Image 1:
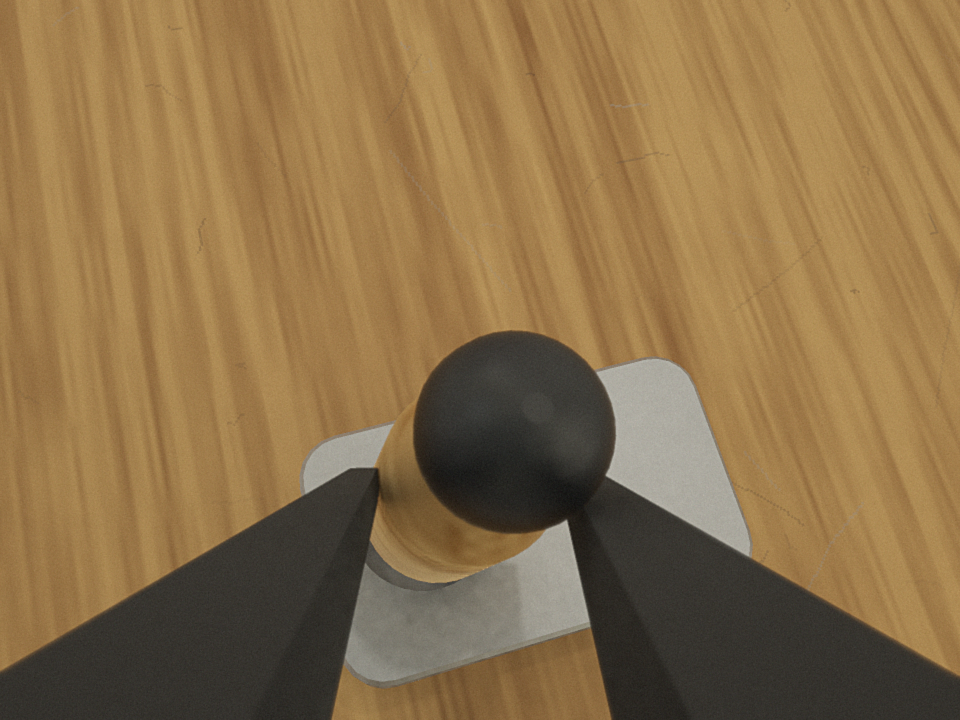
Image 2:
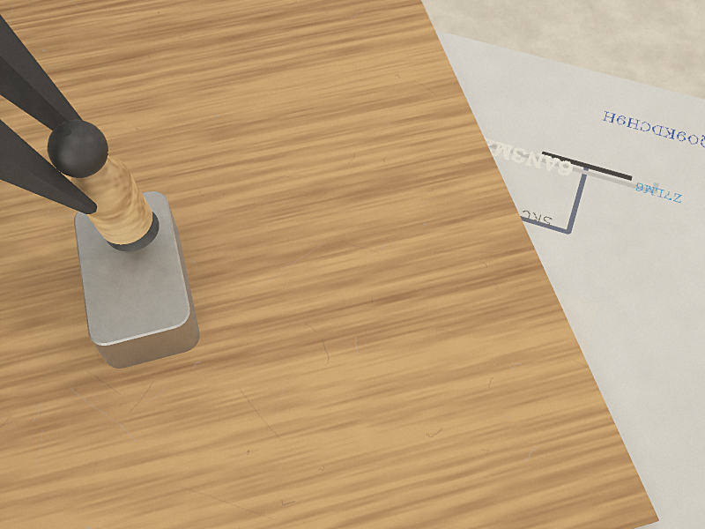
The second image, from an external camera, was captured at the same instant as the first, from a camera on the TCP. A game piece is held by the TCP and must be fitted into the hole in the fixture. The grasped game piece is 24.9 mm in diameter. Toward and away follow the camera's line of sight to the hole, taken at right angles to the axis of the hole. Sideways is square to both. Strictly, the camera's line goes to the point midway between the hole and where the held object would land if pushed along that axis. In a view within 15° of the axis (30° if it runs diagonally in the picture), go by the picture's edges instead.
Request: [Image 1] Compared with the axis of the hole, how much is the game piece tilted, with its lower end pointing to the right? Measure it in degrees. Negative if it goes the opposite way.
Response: -6

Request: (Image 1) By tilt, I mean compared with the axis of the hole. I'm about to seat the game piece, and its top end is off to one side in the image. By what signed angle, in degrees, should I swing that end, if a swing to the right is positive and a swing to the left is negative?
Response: -6°

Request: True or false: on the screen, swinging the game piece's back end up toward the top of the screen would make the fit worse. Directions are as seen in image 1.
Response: False

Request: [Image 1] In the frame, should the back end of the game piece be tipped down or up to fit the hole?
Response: up

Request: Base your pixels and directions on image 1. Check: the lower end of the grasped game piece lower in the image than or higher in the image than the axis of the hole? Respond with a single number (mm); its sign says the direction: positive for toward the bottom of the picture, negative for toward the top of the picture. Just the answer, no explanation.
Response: 0
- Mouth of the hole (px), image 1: (422, 517)
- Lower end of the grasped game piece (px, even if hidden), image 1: (437, 507)
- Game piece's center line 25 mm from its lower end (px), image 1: (462, 482)
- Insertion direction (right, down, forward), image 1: [-0.08, 0.33, 0.94]
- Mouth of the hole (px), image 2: (131, 228)
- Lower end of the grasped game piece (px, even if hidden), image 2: (125, 220)
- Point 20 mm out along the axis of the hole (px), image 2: (120, 203)
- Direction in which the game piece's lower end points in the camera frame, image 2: [0.05, 0.42, 0.91]
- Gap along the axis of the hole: 10 mm
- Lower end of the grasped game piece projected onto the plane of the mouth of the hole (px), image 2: (131, 232)
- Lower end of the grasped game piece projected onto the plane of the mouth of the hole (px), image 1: (434, 517)

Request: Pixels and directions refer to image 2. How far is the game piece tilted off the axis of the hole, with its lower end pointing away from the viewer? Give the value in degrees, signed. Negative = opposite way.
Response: 4
